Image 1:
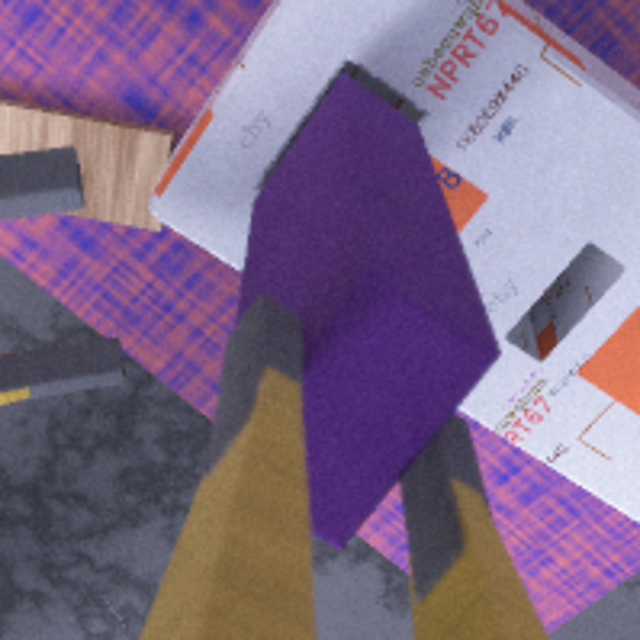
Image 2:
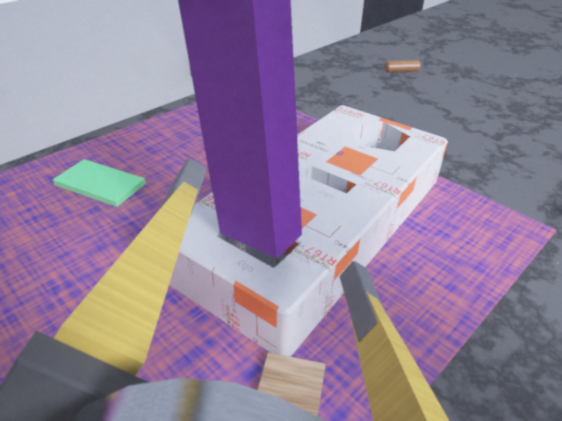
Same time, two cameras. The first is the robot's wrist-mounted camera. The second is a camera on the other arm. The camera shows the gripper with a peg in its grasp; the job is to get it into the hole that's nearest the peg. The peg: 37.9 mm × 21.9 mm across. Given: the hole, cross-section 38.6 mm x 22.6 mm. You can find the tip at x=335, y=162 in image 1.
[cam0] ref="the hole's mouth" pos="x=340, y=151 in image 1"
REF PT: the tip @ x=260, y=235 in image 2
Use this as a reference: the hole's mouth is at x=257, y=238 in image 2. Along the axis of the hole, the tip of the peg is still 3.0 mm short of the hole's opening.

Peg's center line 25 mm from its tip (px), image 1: x=337, y=192
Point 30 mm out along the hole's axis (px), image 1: x=334, y=198
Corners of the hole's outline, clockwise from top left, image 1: x=347, y=60, x=425, y=115, x=333, y=236, x=258, y=186
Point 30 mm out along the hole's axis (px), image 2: x=256, y=193
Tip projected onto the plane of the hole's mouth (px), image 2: x=260, y=240
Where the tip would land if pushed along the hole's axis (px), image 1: x=335, y=158
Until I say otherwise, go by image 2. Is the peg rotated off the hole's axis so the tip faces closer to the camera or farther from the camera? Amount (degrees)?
4.2 degrees closer
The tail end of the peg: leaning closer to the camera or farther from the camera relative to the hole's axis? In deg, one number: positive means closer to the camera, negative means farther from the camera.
-4.2
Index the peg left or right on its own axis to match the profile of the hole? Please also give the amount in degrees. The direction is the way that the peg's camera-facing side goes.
0.0 degrees
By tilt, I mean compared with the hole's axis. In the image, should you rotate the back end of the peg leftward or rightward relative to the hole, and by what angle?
Rightward, 4.6°
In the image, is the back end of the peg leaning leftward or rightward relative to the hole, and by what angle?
Leftward, 4.6°
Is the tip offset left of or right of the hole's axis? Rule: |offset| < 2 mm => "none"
none
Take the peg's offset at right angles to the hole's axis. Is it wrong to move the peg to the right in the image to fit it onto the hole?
Yes
